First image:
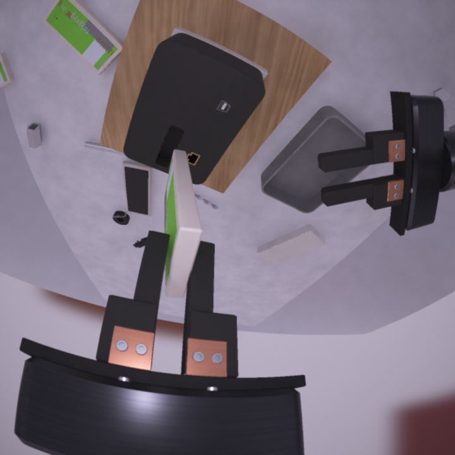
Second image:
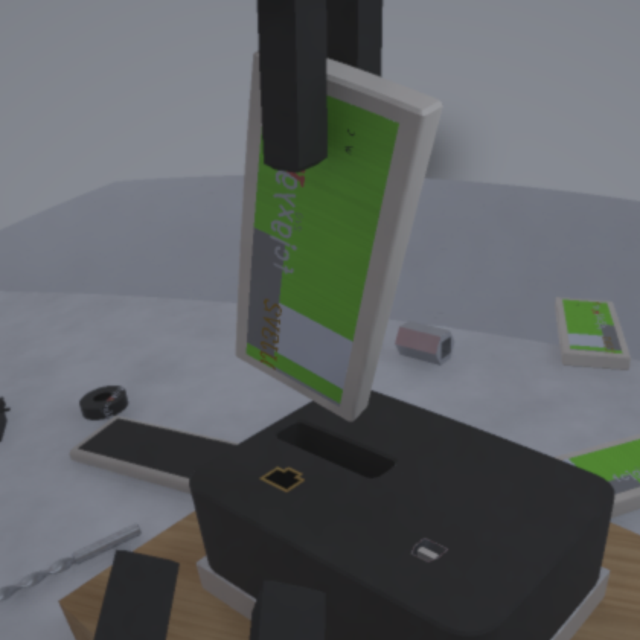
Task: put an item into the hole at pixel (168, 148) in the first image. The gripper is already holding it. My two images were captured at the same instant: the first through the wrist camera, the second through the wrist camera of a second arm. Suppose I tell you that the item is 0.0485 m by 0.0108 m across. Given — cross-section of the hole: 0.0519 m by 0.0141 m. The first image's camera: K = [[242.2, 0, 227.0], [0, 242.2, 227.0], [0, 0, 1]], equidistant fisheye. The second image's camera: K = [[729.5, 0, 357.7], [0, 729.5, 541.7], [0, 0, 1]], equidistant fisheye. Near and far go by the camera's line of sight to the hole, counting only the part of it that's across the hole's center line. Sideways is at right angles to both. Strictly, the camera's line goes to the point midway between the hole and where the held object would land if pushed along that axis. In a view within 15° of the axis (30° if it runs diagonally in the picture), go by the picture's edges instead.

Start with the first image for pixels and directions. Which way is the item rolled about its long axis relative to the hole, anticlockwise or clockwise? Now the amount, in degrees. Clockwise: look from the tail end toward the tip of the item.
10 deg anticlockwise

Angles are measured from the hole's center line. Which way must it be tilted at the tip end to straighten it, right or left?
right

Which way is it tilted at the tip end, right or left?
left

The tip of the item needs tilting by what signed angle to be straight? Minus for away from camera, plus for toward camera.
+22°

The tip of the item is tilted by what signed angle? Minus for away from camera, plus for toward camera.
-22°

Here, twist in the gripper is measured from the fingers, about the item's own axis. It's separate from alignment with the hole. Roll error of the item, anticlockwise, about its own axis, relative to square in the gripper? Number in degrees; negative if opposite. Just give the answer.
1
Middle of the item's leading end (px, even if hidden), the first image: [174, 175]
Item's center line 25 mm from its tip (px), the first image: [175, 188]
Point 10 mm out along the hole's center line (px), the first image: [165, 154]
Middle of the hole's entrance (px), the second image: [332, 446]
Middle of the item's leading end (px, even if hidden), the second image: [299, 380]
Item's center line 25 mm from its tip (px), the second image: [307, 326]
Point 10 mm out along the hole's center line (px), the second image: [330, 423]
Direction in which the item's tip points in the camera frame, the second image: [-0.15, 0.51, 0.85]
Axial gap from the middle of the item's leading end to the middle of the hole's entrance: 34.1 mm
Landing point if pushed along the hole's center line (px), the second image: [309, 464]
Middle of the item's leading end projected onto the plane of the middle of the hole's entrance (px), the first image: [182, 152]

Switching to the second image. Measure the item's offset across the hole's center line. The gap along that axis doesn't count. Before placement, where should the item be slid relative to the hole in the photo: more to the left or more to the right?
It should be slid more to the right.
